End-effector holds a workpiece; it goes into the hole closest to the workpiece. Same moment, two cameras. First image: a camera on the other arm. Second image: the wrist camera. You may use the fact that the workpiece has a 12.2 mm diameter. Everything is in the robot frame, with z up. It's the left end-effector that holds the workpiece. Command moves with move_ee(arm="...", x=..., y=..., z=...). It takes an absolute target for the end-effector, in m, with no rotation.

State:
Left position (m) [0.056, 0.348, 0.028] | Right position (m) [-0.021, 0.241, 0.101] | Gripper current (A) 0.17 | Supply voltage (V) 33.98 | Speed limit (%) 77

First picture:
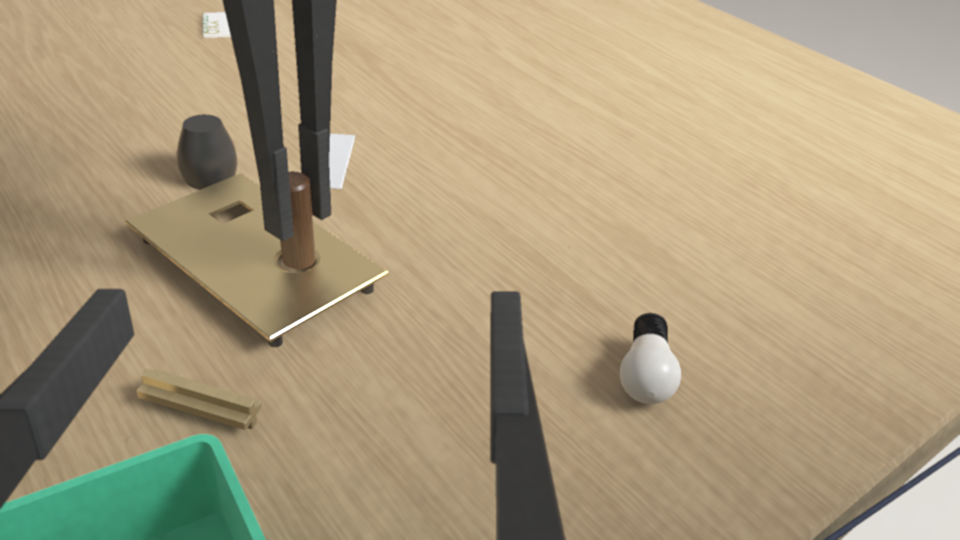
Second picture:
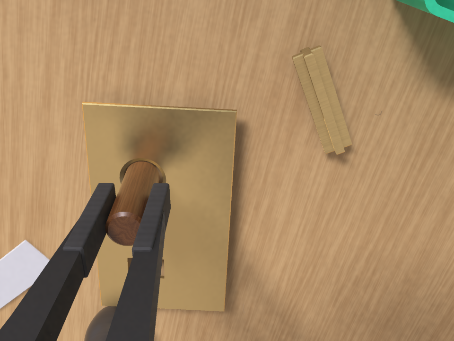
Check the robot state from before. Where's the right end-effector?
[-0.021, 0.241, 0.101]

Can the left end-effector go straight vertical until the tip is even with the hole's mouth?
move_ee(arm="left", x=0.056, y=0.348, z=0.028)

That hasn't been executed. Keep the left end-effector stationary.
move_ee(arm="left", x=0.056, y=0.348, z=0.028)
